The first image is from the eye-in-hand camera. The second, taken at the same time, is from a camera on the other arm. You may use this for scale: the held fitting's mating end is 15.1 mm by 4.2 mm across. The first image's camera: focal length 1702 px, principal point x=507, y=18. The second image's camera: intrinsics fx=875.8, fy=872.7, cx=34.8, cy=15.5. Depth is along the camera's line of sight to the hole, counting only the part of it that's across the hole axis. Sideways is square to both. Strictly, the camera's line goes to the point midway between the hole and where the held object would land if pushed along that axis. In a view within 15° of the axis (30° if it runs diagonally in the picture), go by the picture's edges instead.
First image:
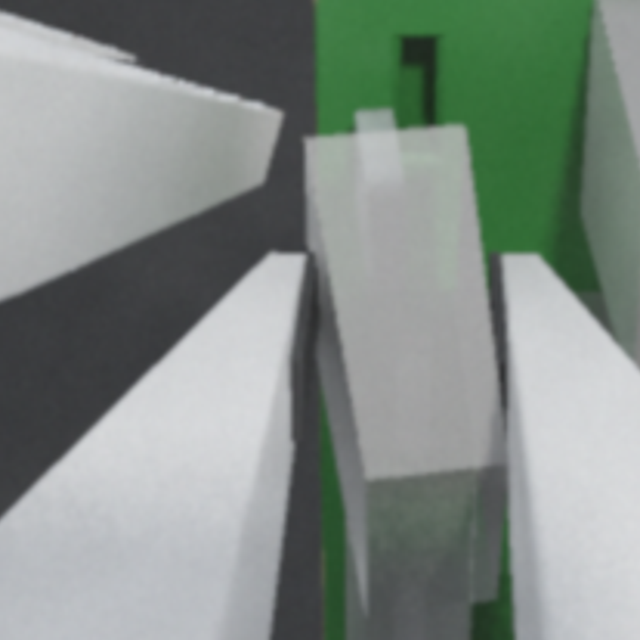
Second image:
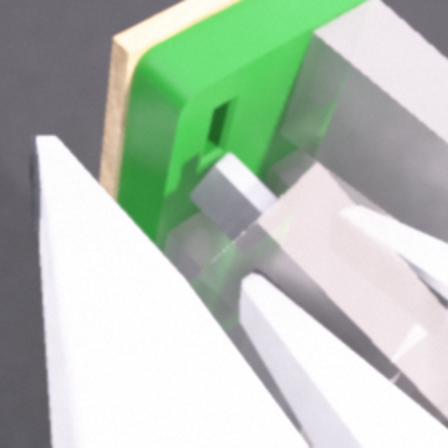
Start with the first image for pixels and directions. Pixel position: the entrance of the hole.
x=417, y=99
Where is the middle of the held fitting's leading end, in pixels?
x=372, y=154
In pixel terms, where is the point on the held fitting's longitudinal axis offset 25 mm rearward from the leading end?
x=399, y=322
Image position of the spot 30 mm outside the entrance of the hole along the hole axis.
x=413, y=239
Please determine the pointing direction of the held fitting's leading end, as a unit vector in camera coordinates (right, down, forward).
[-0.17, -0.65, 0.74]
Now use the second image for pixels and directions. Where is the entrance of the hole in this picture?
x=219, y=131
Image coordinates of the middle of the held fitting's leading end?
x=208, y=174
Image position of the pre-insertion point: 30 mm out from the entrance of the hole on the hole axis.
x=343, y=250
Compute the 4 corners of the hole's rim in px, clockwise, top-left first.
x=216, y=109, x=234, y=99, x=221, y=151, x=204, y=161
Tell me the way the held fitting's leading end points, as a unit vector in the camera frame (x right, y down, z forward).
[-0.66, -0.68, 0.32]
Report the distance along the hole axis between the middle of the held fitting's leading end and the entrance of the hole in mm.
3.8 mm
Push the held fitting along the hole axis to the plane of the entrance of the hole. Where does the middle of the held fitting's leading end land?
x=194, y=160
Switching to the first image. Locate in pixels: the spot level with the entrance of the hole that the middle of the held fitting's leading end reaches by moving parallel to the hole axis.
x=373, y=138
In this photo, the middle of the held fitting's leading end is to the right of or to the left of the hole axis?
Left
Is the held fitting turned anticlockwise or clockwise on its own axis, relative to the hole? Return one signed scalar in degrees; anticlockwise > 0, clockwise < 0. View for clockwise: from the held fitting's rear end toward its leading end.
0
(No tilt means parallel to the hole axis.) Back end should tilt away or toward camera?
toward
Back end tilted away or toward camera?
away
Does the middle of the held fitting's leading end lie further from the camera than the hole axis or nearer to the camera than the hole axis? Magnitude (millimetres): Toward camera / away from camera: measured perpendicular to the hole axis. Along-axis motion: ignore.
5.4 mm further
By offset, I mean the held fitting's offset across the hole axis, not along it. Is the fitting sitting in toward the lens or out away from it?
out
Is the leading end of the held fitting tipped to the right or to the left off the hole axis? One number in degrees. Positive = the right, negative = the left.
-9
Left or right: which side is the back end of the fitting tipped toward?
Right
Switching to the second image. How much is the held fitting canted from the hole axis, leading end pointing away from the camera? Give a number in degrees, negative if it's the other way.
-18
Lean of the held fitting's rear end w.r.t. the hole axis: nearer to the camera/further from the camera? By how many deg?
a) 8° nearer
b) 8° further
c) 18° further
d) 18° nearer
c
